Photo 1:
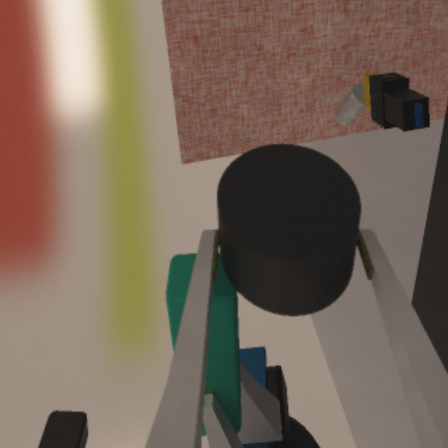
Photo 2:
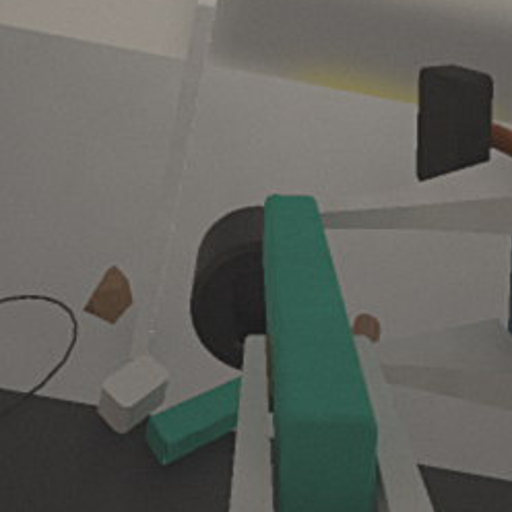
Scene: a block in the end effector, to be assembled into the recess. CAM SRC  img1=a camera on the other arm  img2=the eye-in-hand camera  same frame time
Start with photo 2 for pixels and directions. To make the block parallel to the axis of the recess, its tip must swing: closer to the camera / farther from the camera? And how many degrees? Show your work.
If it were straight, the block would be seen about 29° from end-on
It's seen about 29° from end-on
Its tail end leans 29 - 29 = 0°
=> 0°
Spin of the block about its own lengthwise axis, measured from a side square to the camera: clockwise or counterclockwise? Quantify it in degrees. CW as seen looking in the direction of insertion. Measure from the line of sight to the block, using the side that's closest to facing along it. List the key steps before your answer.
Across its tip, its midline runs from [266, 227] to [312, 229]
Square to the camera, that would run from [266, 231] to [312, 225]
So it's rolled about 10° clockwise
=> 10° clockwise
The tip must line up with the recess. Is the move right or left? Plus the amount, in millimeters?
11.0 mm left
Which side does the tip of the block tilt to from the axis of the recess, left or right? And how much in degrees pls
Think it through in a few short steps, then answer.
Tip at [289, 228]
50 mm back along its center line: [306, 334]
If it were straight, that would be at [306, 334]
The difference has a component of 0.0 px left
At about 4.18 px/mm, that's 0.0 / 4.18 = 0.0 mm
Its tail end leans asin(0.0 / 50) = 0° that way
=> 0°
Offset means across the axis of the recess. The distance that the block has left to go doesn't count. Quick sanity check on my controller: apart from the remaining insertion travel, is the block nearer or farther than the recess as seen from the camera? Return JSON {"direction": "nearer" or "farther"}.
{"direction": "nearer"}
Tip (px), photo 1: [202, 274]
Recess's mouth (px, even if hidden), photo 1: [285, 250]
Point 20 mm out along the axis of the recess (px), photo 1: [284, 286]
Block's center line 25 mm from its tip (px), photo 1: [206, 319]
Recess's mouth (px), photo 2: [264, 312]
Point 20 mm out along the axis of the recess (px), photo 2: [266, 356]
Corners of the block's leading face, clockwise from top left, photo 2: [267, 195], [314, 196], [311, 261], [265, 259]
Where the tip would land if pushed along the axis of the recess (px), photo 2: [289, 228]
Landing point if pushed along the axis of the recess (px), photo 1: [202, 274]
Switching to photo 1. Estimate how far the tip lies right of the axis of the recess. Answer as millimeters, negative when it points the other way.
-29.9
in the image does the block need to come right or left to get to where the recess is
right
